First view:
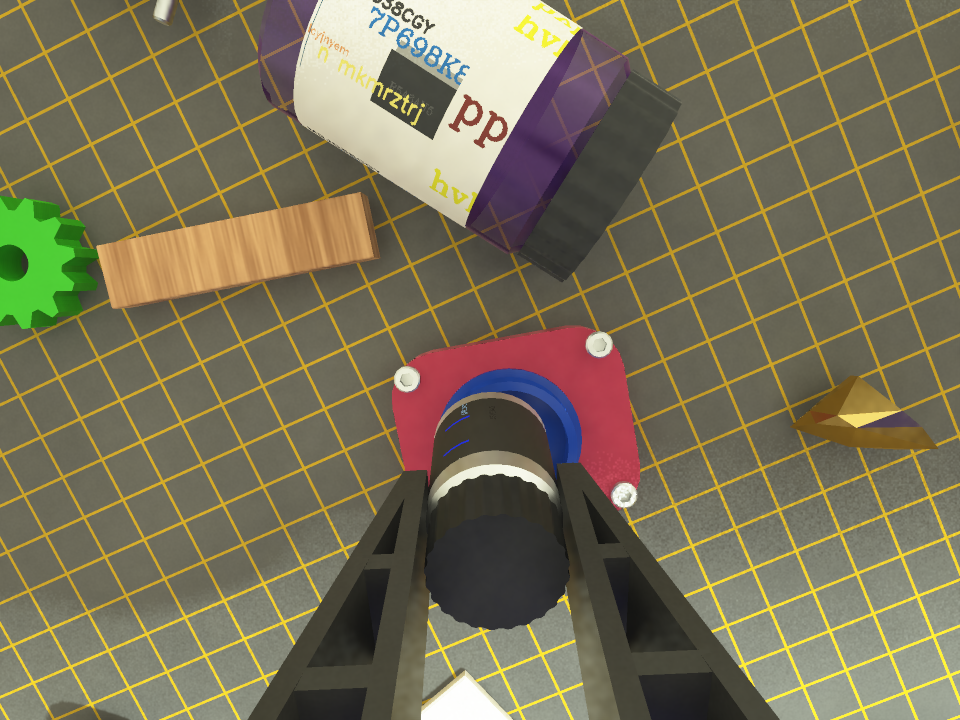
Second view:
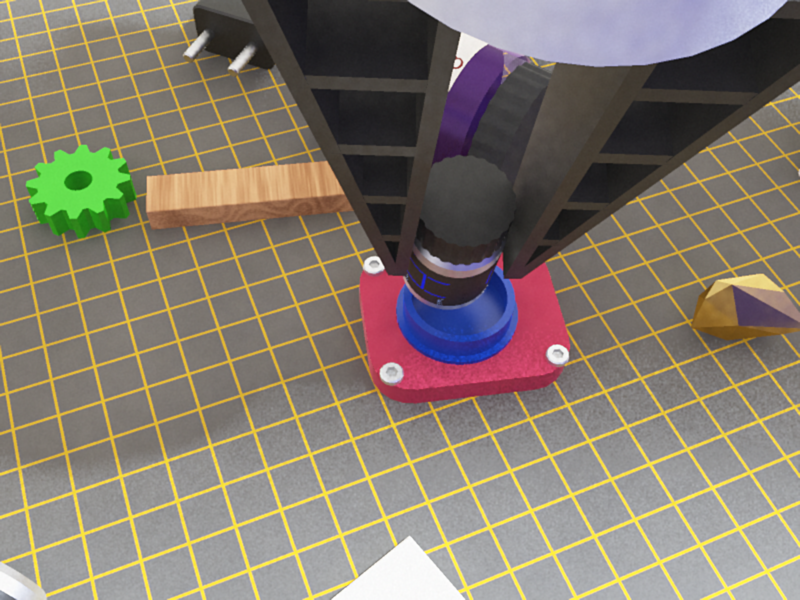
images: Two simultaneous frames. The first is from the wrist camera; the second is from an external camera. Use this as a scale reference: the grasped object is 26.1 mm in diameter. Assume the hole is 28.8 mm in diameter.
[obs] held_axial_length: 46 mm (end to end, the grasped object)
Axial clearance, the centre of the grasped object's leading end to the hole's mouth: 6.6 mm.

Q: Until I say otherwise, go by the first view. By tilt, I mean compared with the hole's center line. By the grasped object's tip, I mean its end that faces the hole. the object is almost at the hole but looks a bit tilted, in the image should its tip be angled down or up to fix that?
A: its tip should be angled down.
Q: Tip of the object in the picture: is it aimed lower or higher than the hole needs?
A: higher
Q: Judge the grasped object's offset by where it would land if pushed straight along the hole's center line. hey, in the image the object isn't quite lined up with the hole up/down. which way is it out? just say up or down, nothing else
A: up
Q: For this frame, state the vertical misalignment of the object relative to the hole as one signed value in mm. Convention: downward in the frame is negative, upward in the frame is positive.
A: +4.1 mm
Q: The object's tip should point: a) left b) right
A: b
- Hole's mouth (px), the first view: (509, 448)
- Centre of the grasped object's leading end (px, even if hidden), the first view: (490, 438)
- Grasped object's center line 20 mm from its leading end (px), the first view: (492, 486)
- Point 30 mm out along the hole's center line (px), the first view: (511, 486)
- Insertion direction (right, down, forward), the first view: [0.03, -0.12, 0.99]
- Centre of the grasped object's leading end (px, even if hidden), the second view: (445, 269)
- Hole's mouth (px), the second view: (459, 295)
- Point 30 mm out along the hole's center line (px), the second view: (469, 229)
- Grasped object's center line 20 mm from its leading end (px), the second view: (453, 242)
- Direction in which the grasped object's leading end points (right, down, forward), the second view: [-0.06, 0.33, 0.94]
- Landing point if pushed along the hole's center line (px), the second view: (443, 283)
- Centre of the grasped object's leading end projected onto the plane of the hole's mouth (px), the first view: (490, 431)
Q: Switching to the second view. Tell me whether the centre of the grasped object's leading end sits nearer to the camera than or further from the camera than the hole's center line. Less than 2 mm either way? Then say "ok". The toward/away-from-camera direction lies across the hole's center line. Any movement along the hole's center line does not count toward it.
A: Further
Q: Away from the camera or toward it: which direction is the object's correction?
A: Toward the camera.
